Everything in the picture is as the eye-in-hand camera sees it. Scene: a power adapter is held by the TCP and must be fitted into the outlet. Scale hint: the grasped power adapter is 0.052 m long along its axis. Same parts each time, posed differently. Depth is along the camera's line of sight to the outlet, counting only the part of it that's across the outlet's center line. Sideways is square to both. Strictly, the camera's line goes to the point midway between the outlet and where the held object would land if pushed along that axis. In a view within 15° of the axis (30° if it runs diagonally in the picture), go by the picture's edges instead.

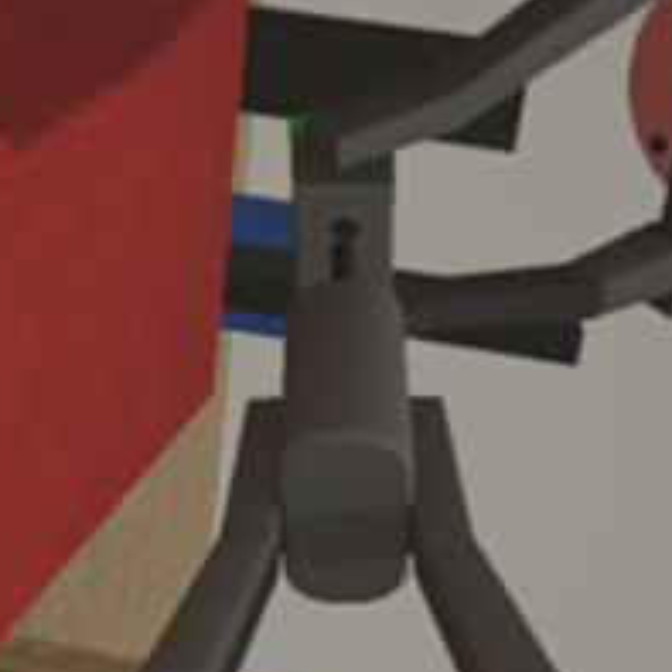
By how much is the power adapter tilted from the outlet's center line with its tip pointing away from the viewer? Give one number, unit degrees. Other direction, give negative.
0

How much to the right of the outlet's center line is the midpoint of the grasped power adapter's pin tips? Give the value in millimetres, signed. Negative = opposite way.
0.0

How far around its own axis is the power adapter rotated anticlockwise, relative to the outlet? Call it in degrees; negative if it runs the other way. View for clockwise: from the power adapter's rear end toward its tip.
0

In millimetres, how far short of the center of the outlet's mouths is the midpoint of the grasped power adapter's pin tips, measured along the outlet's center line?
6.0 mm

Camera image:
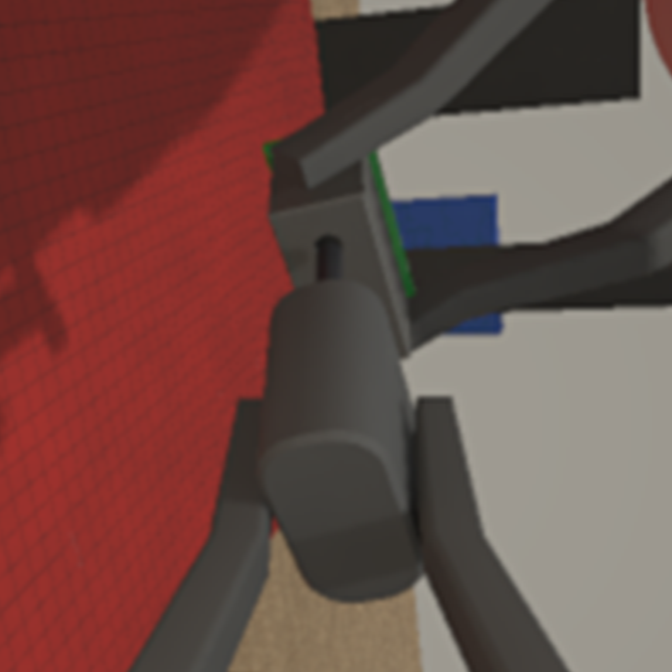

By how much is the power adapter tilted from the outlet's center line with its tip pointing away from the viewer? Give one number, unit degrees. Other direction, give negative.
0

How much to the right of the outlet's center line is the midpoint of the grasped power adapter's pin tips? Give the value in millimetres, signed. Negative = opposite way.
0.2

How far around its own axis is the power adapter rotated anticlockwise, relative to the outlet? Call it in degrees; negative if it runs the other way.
0

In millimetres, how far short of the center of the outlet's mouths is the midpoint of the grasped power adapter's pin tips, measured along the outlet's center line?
1.4 mm

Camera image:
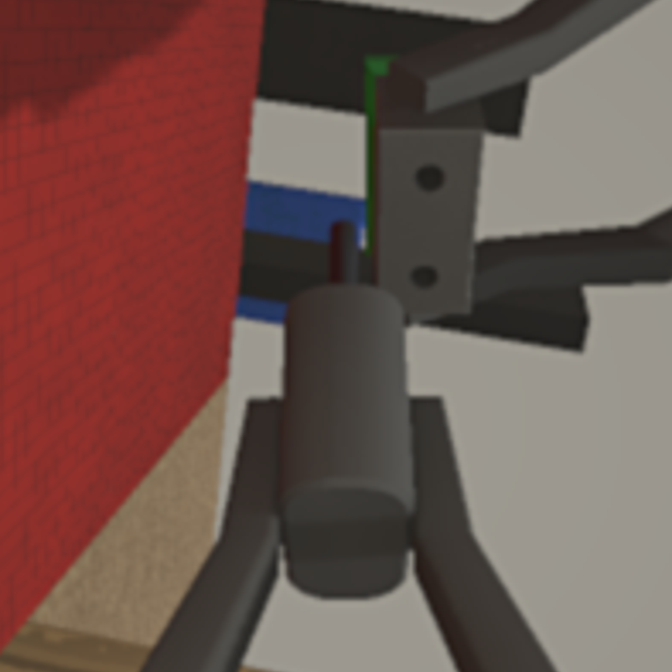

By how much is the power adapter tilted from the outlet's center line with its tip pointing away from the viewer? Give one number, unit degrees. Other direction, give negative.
-12

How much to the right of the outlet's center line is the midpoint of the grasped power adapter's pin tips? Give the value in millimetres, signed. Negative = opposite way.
-14.0

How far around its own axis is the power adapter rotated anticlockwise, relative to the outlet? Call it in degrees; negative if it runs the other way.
0

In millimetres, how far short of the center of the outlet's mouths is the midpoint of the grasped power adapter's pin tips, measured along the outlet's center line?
2.4 mm

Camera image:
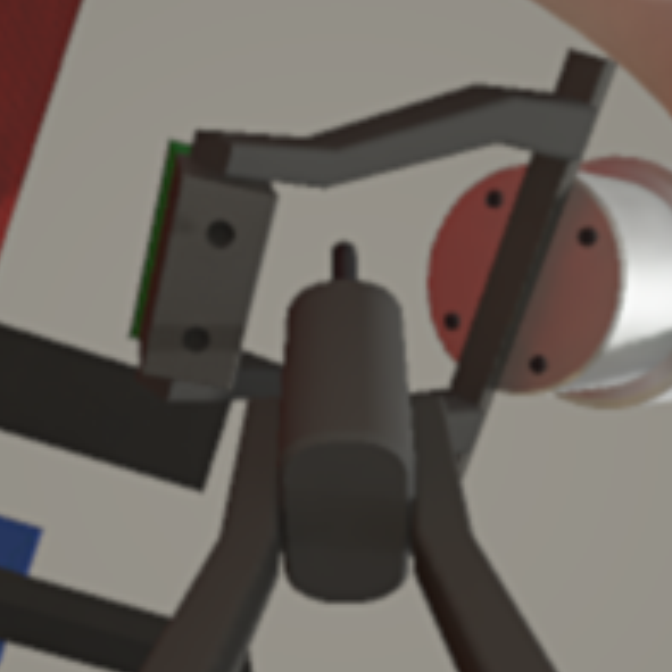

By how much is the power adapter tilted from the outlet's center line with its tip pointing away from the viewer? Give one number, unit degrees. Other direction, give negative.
-13

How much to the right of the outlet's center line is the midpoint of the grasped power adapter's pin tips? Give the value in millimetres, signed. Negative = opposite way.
20.7

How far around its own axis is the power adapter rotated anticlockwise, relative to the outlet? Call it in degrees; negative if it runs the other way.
18

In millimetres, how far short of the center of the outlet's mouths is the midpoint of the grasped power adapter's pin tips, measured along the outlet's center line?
3.8 mm
